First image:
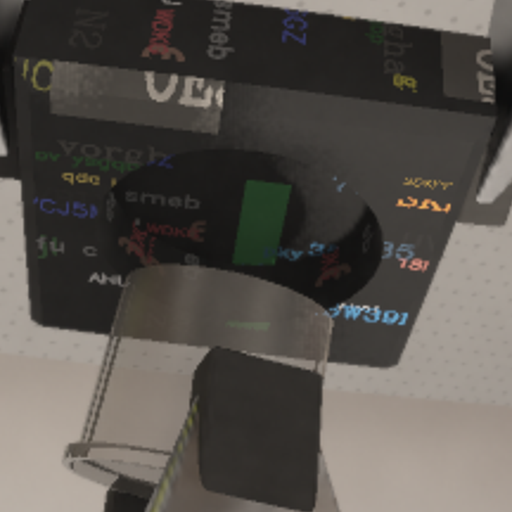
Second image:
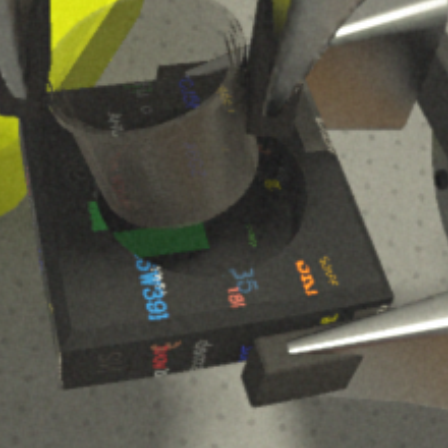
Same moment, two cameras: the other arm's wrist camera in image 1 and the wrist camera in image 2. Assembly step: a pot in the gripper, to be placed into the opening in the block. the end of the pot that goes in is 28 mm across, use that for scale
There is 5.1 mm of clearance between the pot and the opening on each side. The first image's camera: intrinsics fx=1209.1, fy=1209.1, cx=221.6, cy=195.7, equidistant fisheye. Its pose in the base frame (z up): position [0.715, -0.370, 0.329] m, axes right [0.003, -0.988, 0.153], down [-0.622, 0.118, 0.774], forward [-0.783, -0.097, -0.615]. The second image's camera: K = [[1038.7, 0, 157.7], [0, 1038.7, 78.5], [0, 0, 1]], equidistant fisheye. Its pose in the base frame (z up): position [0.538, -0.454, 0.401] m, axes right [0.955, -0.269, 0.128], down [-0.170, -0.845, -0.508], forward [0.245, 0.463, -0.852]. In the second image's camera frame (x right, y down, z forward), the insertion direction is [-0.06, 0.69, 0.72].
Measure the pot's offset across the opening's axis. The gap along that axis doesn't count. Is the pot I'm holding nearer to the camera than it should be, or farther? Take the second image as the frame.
It's nearer than it should be.
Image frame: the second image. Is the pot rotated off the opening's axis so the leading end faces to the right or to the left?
right
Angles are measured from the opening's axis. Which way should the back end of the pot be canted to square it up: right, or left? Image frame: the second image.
It should be canted right.
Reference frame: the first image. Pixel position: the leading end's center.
(228, 305)
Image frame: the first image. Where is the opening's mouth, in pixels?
(238, 243)
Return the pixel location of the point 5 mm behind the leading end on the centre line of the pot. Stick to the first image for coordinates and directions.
(220, 341)
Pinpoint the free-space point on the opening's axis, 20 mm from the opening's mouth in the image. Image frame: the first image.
(225, 374)
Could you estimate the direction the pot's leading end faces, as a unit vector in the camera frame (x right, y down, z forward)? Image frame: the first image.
[0.21, -0.90, 0.37]
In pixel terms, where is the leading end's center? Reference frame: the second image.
(178, 164)
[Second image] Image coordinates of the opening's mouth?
(201, 187)
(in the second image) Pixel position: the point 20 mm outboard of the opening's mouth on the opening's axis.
(212, 111)
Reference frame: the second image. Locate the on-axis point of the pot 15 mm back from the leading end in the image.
(157, 104)
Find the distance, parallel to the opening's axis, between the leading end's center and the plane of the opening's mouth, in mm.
6.8 mm
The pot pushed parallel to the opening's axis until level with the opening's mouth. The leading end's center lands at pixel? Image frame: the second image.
(175, 188)
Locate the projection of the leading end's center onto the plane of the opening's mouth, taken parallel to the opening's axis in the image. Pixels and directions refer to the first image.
(232, 263)
